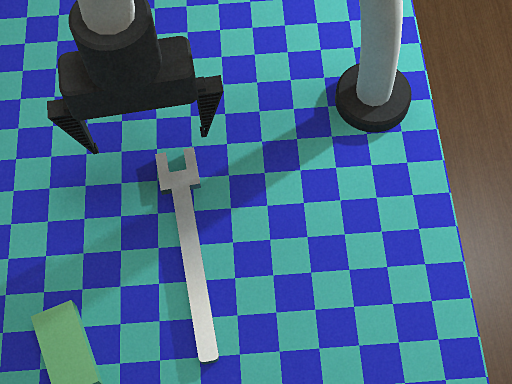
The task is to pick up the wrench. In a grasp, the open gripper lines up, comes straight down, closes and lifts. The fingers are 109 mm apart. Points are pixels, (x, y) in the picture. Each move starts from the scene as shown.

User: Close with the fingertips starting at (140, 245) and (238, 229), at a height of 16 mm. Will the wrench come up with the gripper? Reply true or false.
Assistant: false

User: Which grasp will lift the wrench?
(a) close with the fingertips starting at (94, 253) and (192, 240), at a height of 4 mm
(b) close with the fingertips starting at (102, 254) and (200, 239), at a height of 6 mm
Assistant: (b)

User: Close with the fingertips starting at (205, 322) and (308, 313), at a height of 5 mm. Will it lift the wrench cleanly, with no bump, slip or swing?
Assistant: No.

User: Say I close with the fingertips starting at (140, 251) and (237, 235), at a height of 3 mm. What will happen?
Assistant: It's held firmly, and lifts cleanly.

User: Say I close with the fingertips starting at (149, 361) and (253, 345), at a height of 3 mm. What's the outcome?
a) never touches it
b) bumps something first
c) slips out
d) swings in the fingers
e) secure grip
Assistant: d
